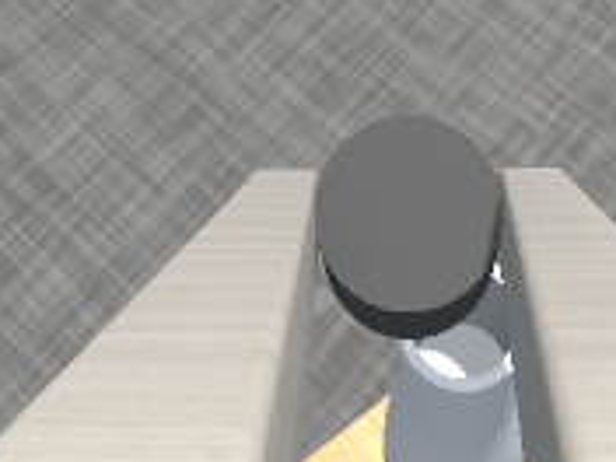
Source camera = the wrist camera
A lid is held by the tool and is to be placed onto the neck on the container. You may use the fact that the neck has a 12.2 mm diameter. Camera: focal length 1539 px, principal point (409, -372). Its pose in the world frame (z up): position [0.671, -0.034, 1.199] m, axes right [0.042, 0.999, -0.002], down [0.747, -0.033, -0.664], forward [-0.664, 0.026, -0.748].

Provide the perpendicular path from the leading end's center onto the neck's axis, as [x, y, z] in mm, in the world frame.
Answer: [2.7, 4.8, 0.0]

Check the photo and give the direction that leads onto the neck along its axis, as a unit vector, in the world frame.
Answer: [0.00, 0.00, -1.00]

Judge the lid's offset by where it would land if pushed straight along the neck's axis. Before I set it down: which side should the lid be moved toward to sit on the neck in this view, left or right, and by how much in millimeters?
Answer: Right, 5.0 millimeters

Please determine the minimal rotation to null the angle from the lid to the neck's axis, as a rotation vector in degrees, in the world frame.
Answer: [-1, -8, 0]

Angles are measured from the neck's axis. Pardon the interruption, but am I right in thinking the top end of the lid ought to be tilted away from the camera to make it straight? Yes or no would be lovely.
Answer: Yes

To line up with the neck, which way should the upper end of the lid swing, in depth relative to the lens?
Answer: Away from the lens

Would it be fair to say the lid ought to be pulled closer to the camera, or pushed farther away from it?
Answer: pulled

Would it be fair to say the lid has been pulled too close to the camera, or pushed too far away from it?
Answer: pushed

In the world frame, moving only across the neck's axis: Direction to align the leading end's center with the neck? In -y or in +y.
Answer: +y

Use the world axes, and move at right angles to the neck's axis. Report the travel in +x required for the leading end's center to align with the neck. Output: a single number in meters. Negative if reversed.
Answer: 0.0027
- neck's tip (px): (463, 320)
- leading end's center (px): (409, 246)
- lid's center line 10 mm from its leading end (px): (408, 220)
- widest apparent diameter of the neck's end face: 138 px
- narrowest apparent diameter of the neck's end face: 130 px
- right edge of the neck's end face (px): (528, 323)
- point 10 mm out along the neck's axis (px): (465, 282)
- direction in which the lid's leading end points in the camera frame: [0.01, 0.55, 0.84]
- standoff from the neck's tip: 0.0118 m
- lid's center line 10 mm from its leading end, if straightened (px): (409, 202)
